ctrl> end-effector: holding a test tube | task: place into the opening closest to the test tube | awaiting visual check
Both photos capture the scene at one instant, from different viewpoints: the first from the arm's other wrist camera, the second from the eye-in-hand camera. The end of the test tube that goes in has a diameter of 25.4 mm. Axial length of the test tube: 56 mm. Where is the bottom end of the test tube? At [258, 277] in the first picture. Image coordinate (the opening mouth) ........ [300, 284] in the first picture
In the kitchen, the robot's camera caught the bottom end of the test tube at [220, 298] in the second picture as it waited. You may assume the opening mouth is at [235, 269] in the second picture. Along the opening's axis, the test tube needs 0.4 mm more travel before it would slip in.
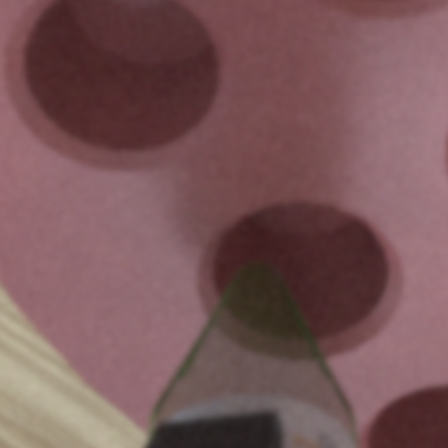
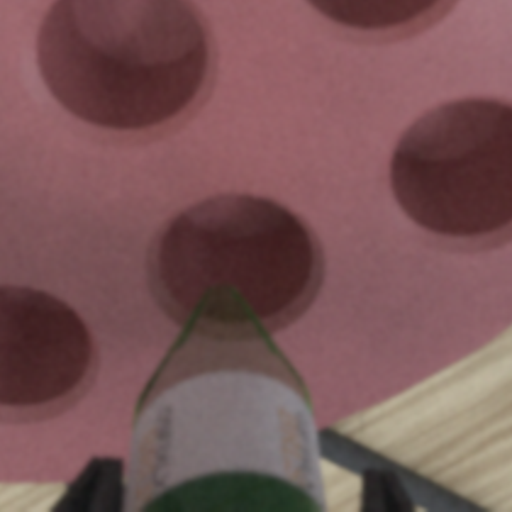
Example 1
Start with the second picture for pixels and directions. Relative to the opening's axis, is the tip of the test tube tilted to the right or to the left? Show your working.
Tip at [220, 298]
30 mm back along its center line: [224, 464]
If it were straight, that would be at [209, 467]
The difference has a component of 14.7 px to the right
At about 7.47 px/mm, that's 14.7 / 7.47 = 2.0 mm
Its tail end leans asin(2.0 / 30) = 4° that way, so its tip points to the left
=> left
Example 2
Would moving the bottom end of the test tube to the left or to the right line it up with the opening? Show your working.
Tip at [220, 298], opening at [235, 269]
Gap along the axis ≈ 0.4 mm
Pushed straight in, it lands at [220, 297]
Its miss has a component of 13.2 px to the left
Scale that way ≈ 5.85 px/mm
Offset = 13.2 / 5.85 = 2.3 mm
=> right
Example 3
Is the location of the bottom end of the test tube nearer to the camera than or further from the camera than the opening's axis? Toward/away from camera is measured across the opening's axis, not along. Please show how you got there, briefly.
The second picture: tip at [220, 298], opening at [235, 269]
The first picture: tip at [258, 277], opening at [300, 284]
Let g be the gap along the axis, d the offset away from the second picture's camera, and s the offset to the right in the second picture
s ≈ -2.2 mm
In the second picture it looks 4.7 mm out along the axis: 0.65 g + 0.76 d + 0.01 s = 4.7
In the first picture it looks -6.2 mm across the axis (right is positive): -0.99 d + 0.13 s = -6.2
Solving: g = 0.3 mm, d = 6.0 mm
=> further
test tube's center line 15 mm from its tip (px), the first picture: [255, 371]
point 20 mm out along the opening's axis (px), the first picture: [298, 406]
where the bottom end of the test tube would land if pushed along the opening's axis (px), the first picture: [258, 276]
